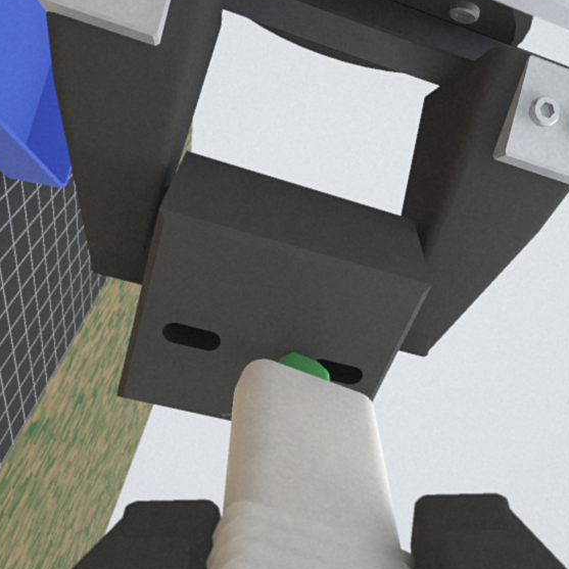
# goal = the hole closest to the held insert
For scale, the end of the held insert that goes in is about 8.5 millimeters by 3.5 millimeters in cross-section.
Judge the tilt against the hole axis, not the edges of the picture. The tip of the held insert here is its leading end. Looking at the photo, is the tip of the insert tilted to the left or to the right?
To the left.
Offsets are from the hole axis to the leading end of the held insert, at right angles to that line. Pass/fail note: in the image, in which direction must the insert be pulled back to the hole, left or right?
Right
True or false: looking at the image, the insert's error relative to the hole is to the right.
False
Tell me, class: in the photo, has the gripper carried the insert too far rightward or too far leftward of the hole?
It has carried it too far leftward.
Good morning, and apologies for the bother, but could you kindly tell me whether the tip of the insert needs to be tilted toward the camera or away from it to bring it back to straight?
Toward
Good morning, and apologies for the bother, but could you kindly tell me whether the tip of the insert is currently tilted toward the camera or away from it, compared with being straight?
Away
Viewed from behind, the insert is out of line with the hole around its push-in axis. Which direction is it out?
Clockwise
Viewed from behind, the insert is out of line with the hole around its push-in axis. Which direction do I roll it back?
Counterclockwise
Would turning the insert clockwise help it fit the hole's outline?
No.
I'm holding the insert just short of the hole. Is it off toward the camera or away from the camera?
It's off toward the camera.
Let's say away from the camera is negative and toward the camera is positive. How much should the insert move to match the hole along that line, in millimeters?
-2.5 mm
